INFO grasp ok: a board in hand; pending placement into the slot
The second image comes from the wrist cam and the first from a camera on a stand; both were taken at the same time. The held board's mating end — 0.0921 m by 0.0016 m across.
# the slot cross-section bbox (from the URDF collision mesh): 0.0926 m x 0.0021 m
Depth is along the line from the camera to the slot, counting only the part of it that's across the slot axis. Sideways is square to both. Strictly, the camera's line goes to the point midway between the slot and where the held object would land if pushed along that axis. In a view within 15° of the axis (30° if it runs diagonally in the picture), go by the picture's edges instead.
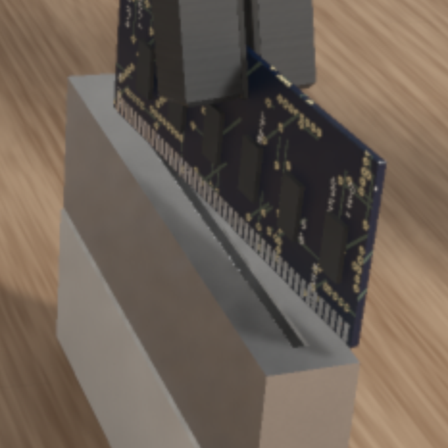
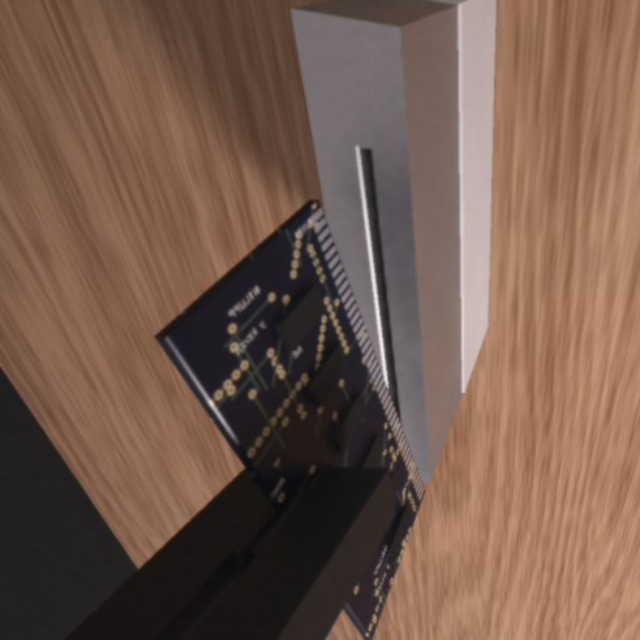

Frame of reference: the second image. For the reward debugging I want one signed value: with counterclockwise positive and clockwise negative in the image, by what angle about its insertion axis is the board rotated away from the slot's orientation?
8°

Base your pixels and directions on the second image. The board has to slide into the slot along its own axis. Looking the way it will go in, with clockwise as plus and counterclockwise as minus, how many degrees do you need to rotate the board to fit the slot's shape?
+8°

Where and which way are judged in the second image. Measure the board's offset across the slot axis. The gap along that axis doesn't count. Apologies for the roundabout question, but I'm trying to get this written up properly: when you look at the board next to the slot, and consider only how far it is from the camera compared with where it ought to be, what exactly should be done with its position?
Move it closer to the camera

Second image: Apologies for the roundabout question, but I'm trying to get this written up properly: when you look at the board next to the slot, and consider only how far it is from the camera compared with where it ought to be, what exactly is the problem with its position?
It's too far from the camera

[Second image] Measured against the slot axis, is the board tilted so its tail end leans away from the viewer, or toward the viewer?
Away

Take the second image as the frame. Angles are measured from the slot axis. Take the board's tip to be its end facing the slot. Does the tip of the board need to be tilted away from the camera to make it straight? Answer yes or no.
yes
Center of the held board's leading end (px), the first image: [222, 215]
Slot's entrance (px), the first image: [207, 216]
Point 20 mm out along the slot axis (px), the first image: [215, 121]
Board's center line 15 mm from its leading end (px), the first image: [229, 143]
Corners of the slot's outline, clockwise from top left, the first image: [133, 118], [142, 118], [301, 339], [290, 340]
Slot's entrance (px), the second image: [386, 339]
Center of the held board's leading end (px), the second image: [380, 377]
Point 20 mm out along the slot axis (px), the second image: [344, 409]
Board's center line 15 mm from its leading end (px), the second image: [350, 433]
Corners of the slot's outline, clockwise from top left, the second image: [359, 157], [371, 159], [404, 460], [396, 459]
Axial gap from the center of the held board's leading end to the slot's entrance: 4.4 mm
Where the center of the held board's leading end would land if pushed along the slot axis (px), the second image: [388, 363]
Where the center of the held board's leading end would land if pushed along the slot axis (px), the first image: [221, 235]

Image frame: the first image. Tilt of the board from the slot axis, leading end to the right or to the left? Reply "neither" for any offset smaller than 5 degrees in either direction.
neither
